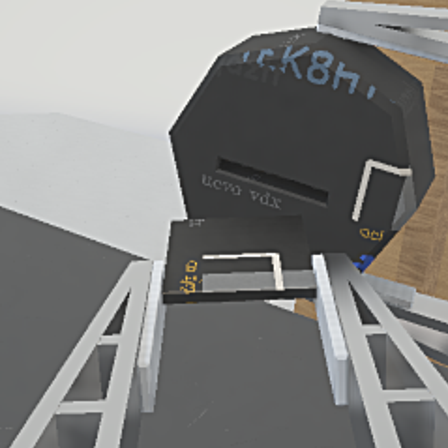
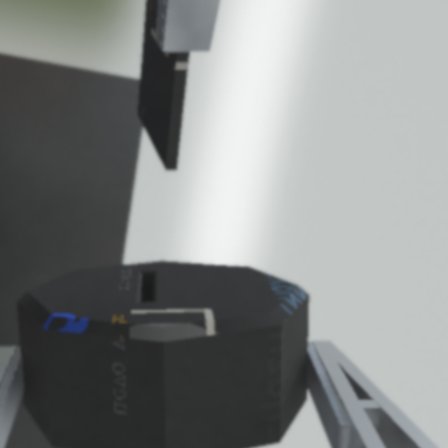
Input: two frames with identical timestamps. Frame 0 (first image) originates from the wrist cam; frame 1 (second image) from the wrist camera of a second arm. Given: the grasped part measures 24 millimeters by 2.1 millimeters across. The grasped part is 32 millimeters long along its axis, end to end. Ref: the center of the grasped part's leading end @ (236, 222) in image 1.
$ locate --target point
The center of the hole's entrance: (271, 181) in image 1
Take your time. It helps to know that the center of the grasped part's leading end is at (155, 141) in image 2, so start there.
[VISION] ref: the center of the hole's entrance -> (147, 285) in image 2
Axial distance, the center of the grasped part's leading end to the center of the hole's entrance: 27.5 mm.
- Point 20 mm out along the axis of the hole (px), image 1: (238, 215)
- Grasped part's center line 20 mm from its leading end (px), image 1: (238, 265)
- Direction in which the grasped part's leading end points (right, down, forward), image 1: [0.01, -0.32, 0.95]
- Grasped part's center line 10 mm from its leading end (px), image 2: (160, 89)
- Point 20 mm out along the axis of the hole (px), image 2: (144, 181)
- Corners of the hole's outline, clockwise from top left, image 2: (142, 271), (154, 271), (153, 301), (139, 301)
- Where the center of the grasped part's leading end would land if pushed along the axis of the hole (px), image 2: (159, 287)
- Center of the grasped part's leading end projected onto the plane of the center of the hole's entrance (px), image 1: (282, 174)
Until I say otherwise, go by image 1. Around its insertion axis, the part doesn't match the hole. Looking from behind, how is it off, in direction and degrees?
Counter-clockwise by 14°
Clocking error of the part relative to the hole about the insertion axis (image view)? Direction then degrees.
CCW 14 deg
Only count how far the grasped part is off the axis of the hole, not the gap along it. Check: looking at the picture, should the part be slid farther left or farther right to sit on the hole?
Farther left
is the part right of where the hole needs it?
yes
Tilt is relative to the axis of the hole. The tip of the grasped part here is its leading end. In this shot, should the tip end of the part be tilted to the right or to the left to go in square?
It should be tilted to the right.
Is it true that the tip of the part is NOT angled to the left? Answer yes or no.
no
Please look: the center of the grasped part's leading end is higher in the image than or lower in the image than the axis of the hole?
Higher
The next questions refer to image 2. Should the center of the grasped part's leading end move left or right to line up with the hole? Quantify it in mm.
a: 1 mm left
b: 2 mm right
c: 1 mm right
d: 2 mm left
d
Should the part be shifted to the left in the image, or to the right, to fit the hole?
It should be shifted to the left.
